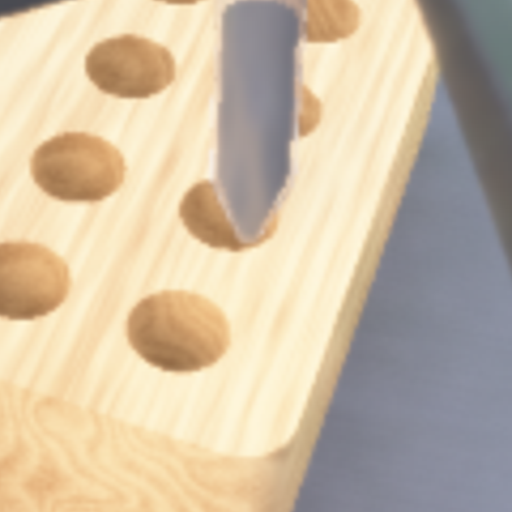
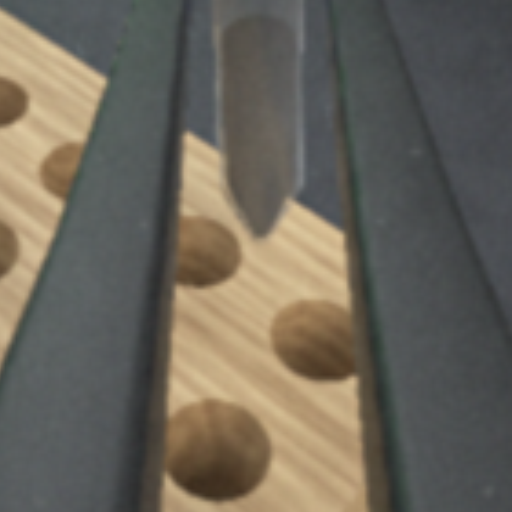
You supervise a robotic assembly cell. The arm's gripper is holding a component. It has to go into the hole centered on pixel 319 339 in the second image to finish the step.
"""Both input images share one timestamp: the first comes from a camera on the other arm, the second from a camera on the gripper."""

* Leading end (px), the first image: [248, 236]
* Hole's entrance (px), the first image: [178, 330]
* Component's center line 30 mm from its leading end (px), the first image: [260, 21]
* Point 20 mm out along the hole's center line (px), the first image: [192, 211]
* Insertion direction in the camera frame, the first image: [-0.01, 0.74, 0.67]
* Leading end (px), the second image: [261, 237]
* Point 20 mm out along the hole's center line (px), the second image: [352, 217]
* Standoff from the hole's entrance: 4.4 mm
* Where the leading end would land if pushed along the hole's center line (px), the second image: [256, 262]
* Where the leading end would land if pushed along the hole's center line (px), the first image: [245, 262]

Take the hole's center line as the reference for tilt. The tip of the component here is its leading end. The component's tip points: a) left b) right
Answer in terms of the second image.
b

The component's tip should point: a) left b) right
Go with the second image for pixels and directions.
a

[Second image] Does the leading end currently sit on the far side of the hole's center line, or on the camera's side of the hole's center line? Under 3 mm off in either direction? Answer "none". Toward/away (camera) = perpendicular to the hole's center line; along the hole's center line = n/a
Far side

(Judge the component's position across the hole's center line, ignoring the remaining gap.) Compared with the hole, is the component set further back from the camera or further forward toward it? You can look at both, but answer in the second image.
Further back

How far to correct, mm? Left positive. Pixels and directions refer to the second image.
-9.7 mm

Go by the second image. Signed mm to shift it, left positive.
-9.7 mm

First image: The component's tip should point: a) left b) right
a
